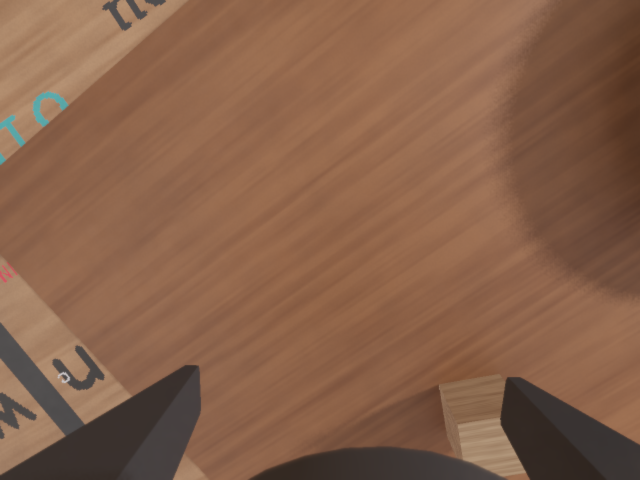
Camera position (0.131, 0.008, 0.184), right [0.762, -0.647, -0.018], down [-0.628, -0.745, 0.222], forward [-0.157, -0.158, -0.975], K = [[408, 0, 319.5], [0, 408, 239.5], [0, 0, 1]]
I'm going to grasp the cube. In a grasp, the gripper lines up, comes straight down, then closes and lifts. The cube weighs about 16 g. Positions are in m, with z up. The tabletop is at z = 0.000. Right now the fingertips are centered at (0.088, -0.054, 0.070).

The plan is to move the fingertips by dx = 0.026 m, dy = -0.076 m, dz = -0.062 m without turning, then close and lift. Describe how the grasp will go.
It's held firmly, and lifts cleanly.

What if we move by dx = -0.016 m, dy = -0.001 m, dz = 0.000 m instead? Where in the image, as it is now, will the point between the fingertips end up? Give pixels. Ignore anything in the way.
(314, 426)

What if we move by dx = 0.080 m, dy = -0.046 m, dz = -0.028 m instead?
(594, 311)

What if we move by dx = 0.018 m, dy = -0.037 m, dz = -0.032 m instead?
(440, 383)
